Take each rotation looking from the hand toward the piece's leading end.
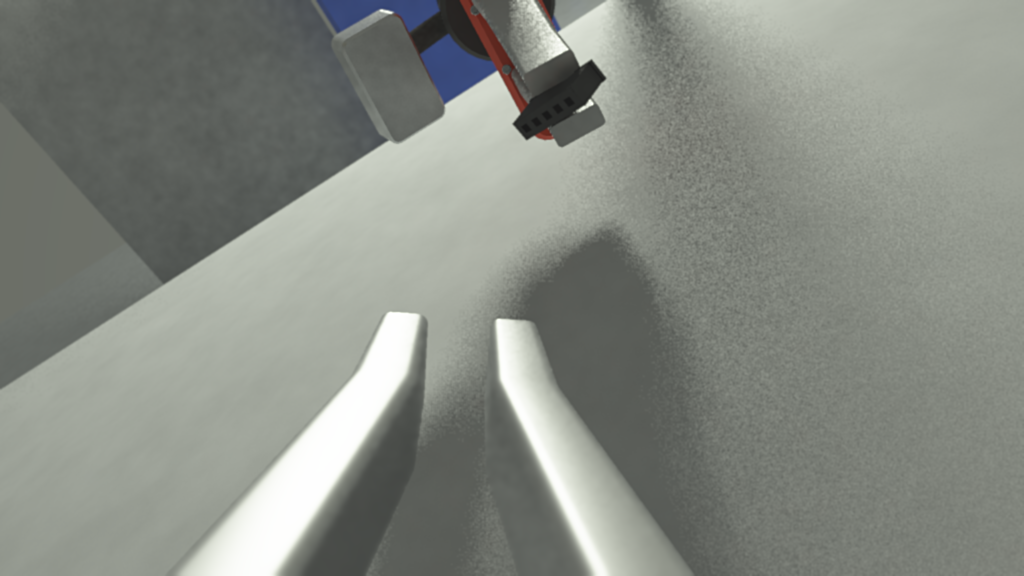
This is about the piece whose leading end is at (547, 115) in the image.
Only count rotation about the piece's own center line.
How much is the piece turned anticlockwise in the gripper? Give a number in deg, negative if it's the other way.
-16

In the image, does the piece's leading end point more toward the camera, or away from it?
Toward
